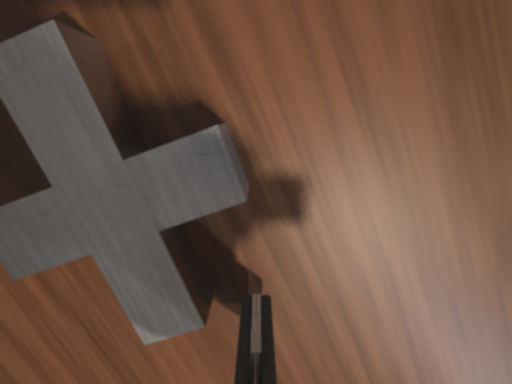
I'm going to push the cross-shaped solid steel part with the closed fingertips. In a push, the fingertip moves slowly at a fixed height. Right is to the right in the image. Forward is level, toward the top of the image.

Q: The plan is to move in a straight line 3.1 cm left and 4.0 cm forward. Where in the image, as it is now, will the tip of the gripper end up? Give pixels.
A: [165, 214]

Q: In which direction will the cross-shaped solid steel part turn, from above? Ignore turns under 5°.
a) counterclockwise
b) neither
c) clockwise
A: b

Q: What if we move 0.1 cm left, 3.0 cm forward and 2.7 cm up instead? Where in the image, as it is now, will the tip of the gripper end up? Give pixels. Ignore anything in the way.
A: [250, 290]

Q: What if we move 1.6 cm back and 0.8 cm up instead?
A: [256, 367]
